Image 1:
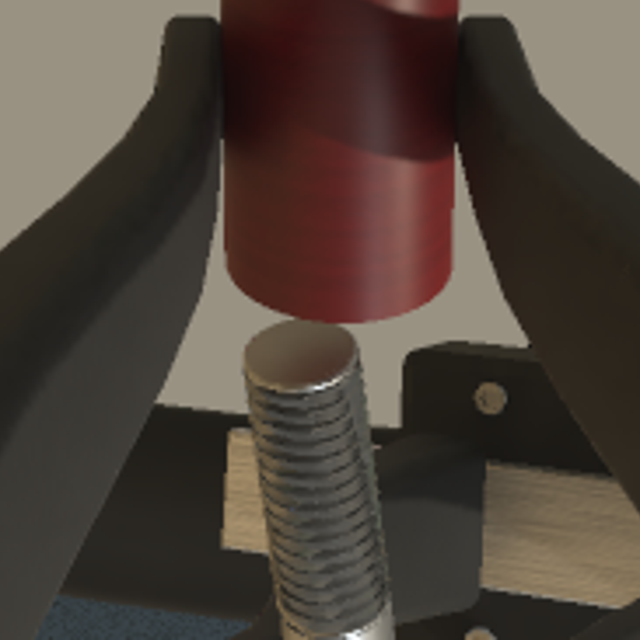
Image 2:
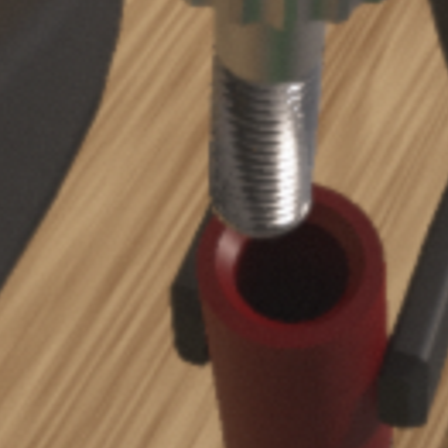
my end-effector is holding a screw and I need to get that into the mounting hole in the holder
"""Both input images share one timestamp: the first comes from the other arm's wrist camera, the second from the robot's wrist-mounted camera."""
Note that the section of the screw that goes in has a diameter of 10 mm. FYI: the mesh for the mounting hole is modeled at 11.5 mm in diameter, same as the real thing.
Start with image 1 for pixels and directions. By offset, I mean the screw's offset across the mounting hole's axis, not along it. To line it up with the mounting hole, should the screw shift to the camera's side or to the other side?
the other side
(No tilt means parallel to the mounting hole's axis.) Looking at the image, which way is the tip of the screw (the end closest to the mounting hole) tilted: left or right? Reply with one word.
left
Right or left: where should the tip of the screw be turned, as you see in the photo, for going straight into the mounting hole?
right
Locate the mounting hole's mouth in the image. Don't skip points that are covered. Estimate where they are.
(338, 259)
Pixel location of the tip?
(300, 350)
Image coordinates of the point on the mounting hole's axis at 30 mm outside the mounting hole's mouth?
(336, 561)
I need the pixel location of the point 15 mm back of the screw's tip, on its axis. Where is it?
(320, 499)
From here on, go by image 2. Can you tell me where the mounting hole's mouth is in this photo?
(290, 261)
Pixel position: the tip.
(259, 194)
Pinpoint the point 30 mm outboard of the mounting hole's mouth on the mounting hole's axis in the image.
(270, 67)
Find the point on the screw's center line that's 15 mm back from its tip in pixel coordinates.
(264, 104)
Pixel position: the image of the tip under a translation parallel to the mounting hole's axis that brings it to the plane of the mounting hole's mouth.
(264, 240)
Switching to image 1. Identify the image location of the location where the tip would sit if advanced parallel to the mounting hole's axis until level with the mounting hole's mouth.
(299, 268)
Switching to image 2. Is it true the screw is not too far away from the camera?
No
